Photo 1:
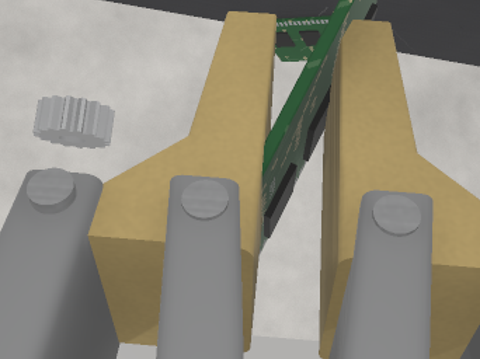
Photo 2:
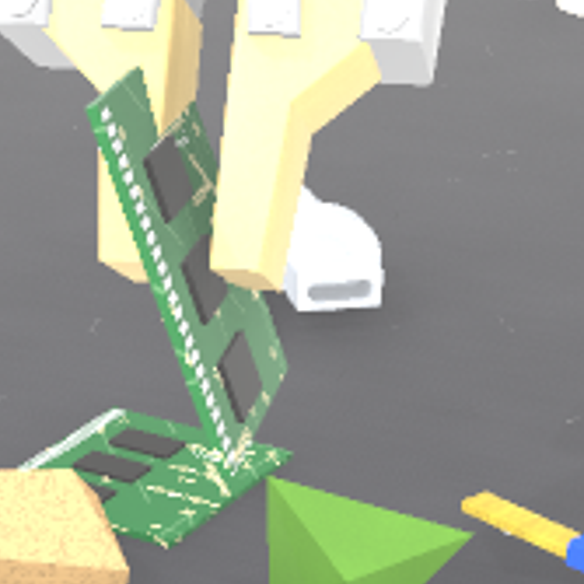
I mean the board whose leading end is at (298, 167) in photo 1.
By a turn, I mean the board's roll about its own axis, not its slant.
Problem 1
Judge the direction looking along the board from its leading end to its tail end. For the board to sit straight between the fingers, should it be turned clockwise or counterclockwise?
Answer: Clockwise
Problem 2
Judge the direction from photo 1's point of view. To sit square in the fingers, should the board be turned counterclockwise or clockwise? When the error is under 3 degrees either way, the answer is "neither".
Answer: Counterclockwise
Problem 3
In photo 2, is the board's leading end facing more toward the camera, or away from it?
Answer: Toward
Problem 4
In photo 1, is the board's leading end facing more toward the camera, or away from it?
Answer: Away
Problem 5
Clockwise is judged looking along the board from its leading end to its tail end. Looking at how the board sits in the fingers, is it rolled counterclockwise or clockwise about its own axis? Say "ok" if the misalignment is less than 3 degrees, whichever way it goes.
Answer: Counterclockwise
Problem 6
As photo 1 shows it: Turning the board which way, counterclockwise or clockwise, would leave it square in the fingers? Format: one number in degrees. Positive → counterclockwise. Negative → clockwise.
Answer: 22
